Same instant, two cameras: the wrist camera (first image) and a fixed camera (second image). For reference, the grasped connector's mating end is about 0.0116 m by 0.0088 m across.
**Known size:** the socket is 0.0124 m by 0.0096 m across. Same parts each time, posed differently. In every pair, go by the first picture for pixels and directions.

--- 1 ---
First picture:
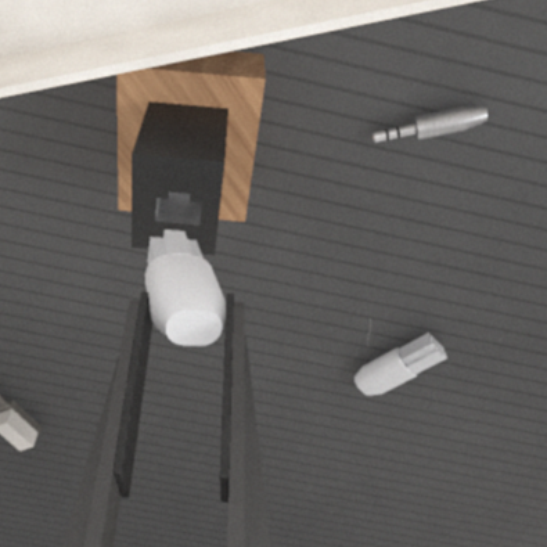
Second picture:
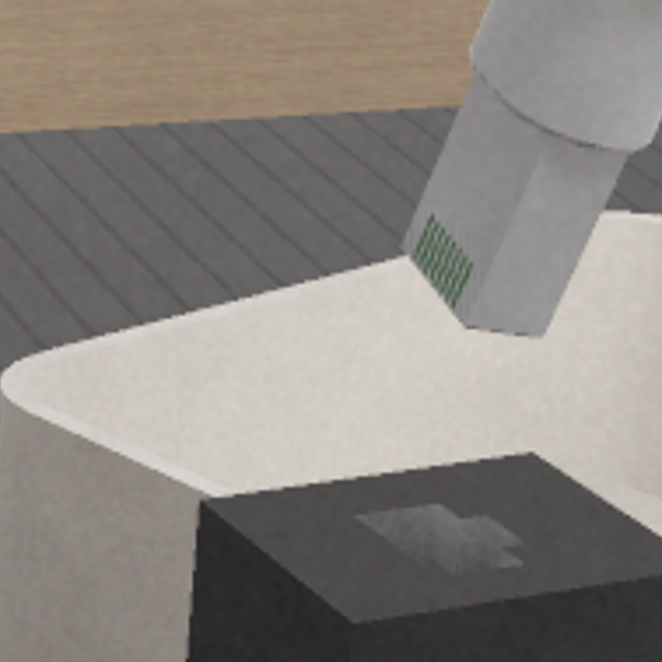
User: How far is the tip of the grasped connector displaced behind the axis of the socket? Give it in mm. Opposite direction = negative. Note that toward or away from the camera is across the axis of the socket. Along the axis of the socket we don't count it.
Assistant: -0.1
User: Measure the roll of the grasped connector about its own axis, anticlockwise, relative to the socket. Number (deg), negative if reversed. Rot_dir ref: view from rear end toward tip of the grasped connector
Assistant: -4.5
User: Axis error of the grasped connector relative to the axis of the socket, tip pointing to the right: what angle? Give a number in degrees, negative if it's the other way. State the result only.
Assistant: -10.3

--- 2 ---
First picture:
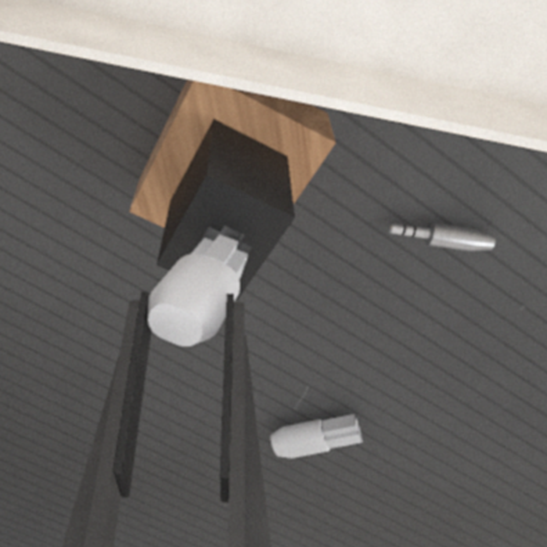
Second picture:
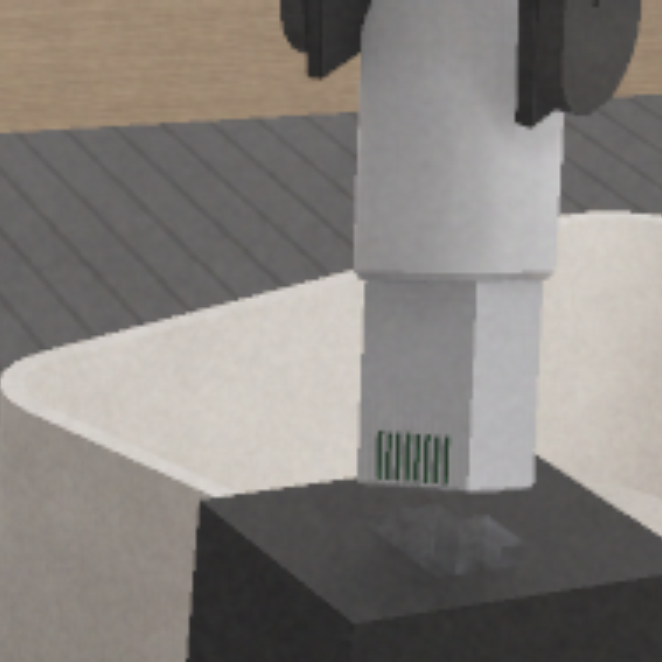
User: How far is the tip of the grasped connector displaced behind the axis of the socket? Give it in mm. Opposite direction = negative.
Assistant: 0.1
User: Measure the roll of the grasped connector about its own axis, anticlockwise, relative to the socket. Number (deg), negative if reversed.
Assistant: 12.7
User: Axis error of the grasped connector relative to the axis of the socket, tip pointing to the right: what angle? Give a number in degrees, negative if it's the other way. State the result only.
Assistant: 12.8

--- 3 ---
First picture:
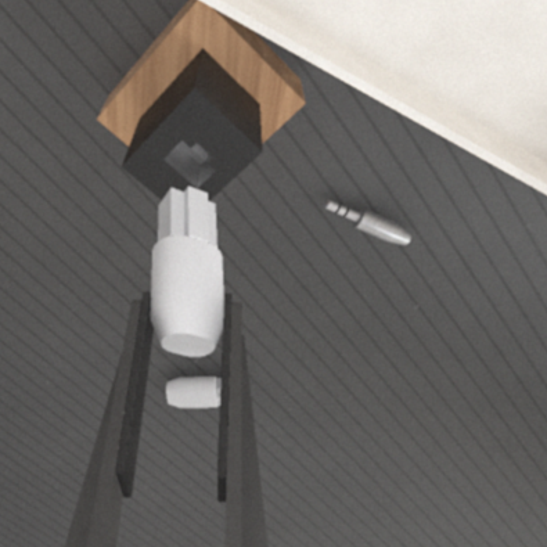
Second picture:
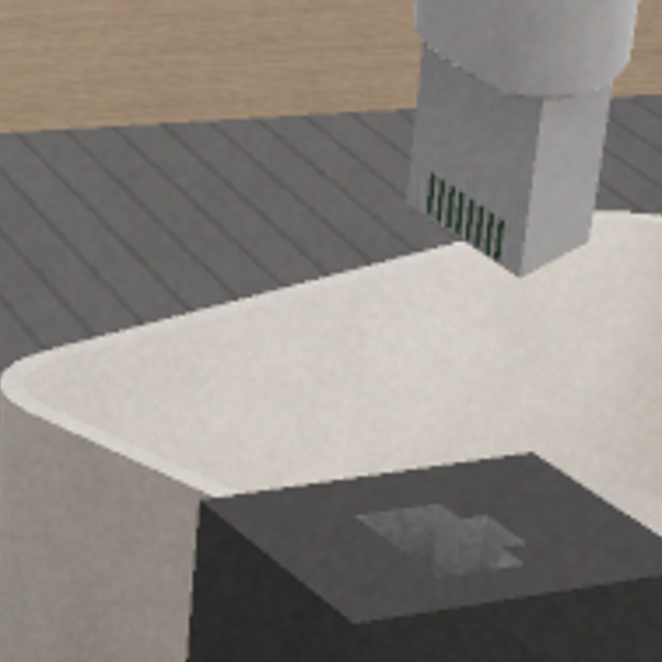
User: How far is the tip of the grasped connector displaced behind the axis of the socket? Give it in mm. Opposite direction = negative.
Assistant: -1.4
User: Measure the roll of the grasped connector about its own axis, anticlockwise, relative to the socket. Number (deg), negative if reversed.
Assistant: 14.1
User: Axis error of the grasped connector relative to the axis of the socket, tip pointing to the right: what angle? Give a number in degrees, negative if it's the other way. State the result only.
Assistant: -7.1

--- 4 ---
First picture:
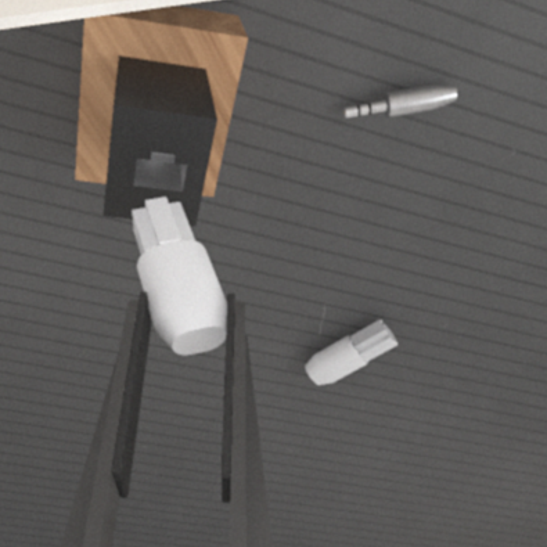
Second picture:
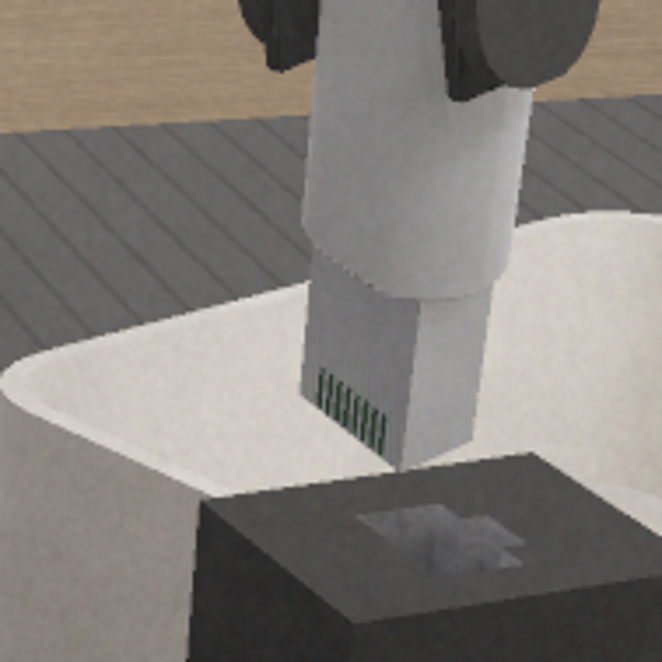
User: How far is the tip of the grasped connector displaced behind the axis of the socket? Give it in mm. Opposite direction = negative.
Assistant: 5.5
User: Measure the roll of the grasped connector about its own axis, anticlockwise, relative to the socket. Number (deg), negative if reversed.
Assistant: 11.4
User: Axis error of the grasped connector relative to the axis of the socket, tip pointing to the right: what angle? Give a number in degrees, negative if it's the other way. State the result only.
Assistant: -11.8

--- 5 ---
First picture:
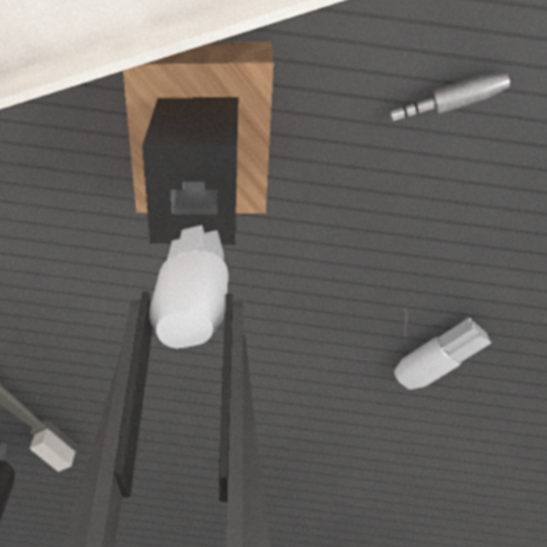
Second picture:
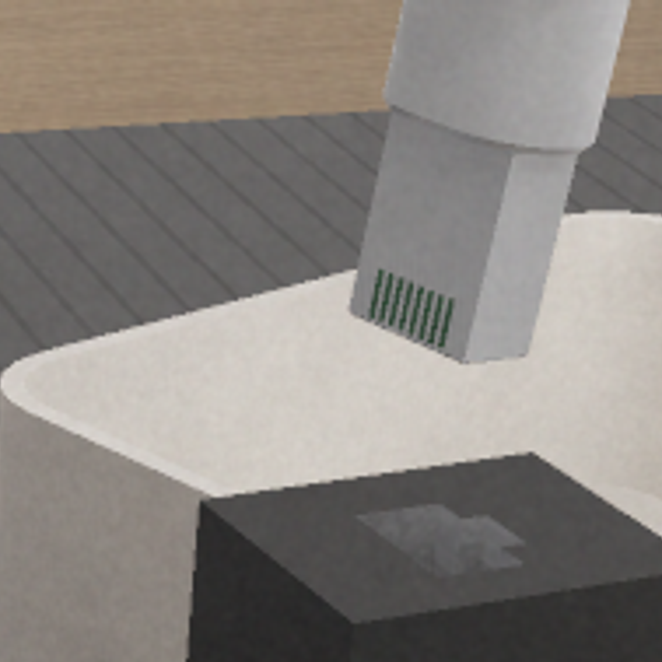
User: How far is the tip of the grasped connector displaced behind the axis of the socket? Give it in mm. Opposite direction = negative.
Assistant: 3.3
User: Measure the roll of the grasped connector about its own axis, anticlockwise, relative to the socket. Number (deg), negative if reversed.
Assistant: 14.9
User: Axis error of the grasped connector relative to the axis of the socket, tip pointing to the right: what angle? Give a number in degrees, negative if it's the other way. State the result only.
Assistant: 1.3
